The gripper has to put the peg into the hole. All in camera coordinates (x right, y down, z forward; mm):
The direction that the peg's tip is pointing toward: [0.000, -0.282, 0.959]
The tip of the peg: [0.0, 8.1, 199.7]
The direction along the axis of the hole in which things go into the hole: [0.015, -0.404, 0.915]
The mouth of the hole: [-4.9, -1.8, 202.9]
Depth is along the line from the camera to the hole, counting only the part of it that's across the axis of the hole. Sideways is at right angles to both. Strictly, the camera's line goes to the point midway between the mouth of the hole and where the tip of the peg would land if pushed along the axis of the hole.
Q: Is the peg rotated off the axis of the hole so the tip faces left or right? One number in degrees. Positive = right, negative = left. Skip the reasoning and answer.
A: 0
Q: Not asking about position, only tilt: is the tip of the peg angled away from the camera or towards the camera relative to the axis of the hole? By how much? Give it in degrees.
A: Away, 7 degrees
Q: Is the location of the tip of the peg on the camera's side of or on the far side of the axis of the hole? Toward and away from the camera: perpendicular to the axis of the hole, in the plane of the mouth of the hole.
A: Far side
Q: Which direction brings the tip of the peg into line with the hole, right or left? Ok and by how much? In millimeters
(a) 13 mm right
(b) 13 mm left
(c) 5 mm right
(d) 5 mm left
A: d
